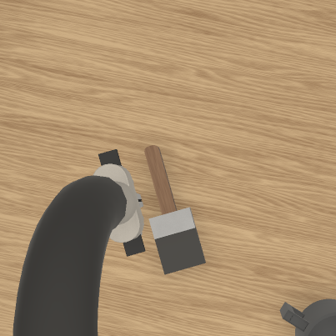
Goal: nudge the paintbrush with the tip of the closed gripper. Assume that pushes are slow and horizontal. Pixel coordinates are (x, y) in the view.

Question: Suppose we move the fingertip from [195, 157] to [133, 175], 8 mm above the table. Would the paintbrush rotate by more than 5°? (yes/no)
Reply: yes
